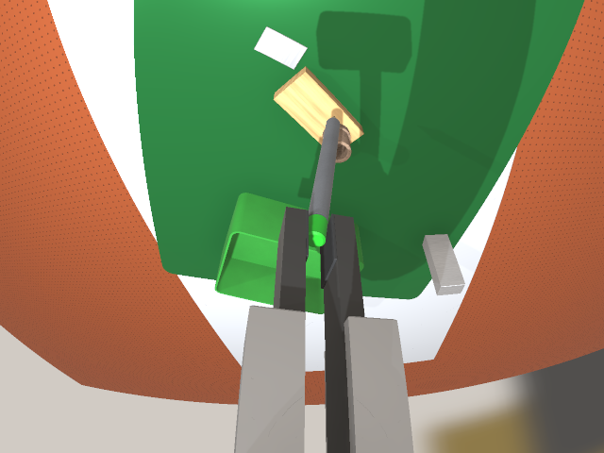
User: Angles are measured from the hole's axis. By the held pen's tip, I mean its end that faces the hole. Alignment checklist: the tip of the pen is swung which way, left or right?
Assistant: right
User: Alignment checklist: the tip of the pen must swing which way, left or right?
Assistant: left
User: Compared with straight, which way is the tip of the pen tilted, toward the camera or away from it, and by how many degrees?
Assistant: Away from the camera, 3.3°
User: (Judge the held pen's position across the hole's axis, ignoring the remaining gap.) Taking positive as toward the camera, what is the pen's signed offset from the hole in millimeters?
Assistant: +45 mm
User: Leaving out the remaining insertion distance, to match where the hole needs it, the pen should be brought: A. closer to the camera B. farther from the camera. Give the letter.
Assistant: B
